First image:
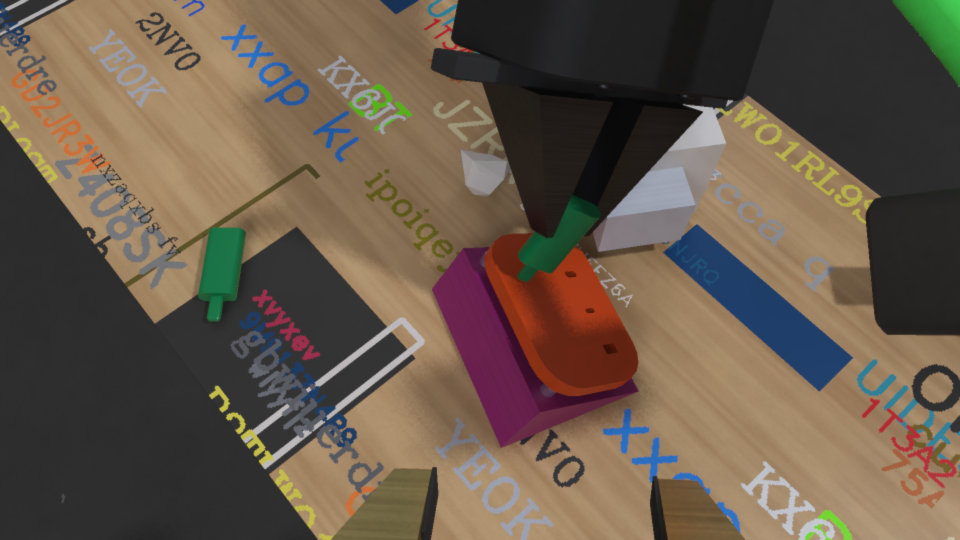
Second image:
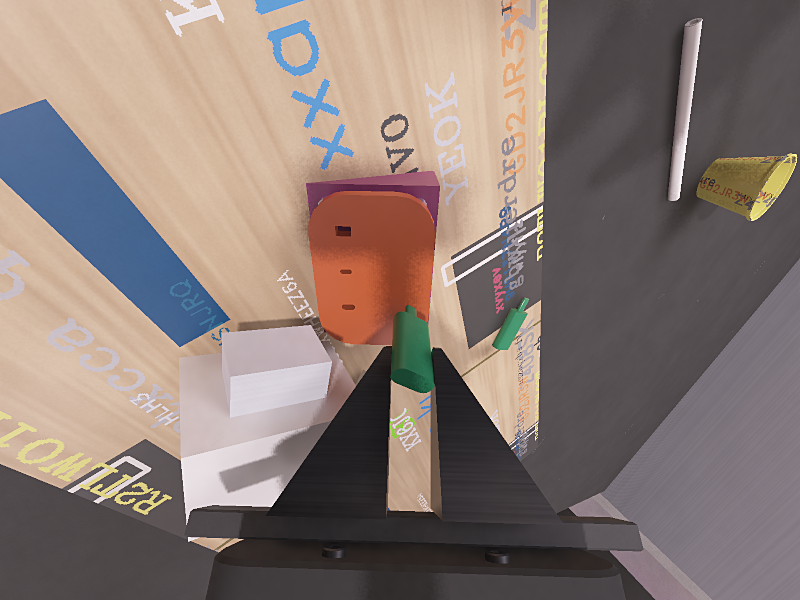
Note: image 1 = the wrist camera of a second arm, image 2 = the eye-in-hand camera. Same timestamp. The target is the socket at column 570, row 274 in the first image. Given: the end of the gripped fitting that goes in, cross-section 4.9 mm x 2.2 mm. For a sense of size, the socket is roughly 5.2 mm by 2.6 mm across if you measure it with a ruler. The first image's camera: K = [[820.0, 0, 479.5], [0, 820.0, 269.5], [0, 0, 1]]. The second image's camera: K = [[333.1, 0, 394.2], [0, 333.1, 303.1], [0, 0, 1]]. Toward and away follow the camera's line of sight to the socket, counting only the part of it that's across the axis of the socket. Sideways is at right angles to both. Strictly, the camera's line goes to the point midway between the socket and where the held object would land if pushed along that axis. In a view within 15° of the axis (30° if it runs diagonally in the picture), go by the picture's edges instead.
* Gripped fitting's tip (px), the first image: (522, 278)
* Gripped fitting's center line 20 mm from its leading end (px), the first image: (552, 241)
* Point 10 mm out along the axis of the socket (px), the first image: (586, 257)
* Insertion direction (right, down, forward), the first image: [-0.47, 0.58, 0.67]
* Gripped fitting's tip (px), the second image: (410, 308)
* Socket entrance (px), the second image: (348, 307)
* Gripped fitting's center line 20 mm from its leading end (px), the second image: (411, 342)
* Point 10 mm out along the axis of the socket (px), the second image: (344, 321)
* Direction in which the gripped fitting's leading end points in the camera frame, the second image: [0.02, -0.57, 0.82]
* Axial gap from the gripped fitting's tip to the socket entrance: 1.6 mm
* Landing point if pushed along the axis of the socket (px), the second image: (410, 305)
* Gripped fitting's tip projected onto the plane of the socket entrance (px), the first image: (520, 281)
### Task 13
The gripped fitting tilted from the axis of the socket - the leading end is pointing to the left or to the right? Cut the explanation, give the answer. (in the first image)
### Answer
Right
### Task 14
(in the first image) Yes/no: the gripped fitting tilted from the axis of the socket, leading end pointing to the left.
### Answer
No
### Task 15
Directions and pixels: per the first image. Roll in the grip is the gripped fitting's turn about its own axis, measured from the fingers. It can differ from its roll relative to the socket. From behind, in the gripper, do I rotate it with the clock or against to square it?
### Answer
against
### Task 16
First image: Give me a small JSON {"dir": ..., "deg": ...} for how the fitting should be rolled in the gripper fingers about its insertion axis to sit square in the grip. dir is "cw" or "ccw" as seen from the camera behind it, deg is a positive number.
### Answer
{"dir": "ccw", "deg": 29}
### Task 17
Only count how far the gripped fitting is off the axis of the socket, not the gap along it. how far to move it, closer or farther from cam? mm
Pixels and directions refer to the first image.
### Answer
farther, 21.8 mm
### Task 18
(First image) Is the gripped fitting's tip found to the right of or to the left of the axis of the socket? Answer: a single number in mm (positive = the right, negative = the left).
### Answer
-11.3
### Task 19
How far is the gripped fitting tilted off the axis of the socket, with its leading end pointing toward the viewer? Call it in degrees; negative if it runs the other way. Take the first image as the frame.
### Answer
1
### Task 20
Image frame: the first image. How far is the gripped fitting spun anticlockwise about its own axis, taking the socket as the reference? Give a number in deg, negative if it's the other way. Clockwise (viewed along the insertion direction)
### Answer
-29
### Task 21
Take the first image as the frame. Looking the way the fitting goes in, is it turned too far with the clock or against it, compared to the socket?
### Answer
With it
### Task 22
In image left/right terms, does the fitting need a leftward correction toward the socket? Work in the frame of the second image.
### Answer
Yes
